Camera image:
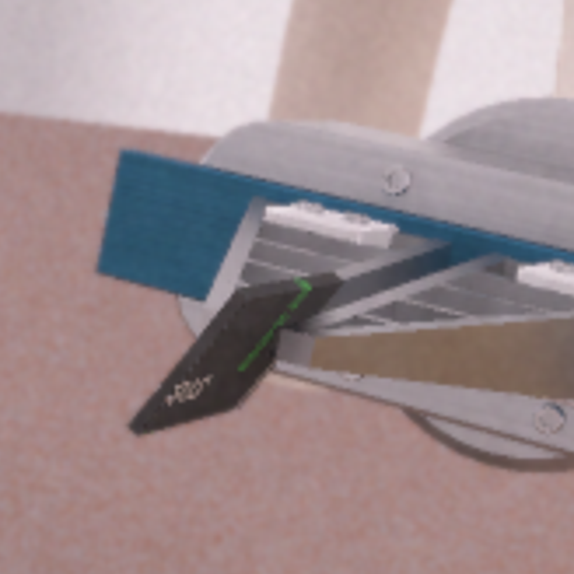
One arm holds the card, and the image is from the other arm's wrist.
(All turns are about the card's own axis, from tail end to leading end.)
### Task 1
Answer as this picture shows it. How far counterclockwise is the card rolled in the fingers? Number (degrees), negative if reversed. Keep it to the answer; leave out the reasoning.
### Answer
-28
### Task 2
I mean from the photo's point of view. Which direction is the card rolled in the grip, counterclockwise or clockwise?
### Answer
Clockwise
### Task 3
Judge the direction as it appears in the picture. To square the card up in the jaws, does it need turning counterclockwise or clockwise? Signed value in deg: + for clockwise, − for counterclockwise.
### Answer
-28
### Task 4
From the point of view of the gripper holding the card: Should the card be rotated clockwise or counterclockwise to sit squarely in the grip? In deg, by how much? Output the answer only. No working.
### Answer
28° clockwise
